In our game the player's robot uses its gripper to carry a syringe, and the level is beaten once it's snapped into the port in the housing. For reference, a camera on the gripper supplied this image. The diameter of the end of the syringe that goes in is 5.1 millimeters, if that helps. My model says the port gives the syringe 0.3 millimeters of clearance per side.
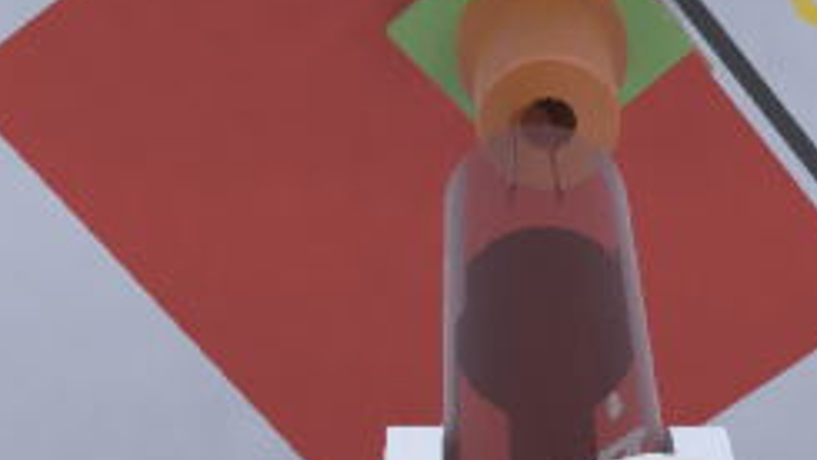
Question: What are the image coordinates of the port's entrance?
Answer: (548, 123)
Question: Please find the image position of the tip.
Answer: (529, 123)
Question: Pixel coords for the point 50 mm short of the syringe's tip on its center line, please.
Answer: (546, 355)
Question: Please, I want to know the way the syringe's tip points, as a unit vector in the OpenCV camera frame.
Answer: [0.00, -0.41, 0.91]
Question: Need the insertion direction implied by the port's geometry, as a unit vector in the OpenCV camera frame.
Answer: [0.00, -0.41, 0.91]
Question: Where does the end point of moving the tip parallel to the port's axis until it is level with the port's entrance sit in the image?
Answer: (529, 119)
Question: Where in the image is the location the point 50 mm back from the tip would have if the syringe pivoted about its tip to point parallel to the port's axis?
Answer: (546, 355)
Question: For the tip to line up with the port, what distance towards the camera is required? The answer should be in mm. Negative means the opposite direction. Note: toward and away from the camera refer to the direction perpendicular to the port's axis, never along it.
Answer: -0.6
